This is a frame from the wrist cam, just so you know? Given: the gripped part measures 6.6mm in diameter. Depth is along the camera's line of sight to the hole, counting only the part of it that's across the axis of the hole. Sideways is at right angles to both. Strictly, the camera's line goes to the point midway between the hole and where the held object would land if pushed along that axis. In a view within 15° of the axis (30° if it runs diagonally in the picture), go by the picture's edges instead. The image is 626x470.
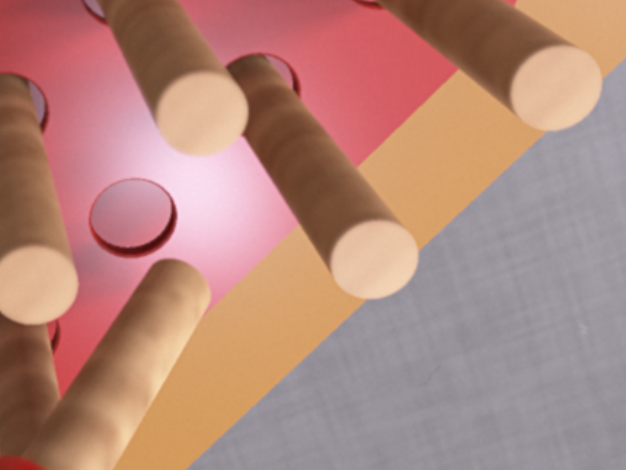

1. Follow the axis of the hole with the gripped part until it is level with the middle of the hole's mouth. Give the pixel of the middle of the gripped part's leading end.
(161, 245)
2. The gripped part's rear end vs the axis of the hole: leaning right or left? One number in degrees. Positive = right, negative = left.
-33
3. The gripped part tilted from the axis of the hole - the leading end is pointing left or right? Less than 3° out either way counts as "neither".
right
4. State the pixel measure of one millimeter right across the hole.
9.5
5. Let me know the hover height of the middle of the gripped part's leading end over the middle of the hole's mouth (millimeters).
8
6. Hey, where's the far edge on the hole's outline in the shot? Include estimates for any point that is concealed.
(146, 253)
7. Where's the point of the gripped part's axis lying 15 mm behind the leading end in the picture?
(118, 381)
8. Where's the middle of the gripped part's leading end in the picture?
(178, 287)
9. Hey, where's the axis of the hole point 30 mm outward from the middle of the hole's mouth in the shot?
(198, 396)
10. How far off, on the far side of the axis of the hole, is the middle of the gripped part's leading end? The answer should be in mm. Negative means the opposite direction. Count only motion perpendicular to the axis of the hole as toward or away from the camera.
4
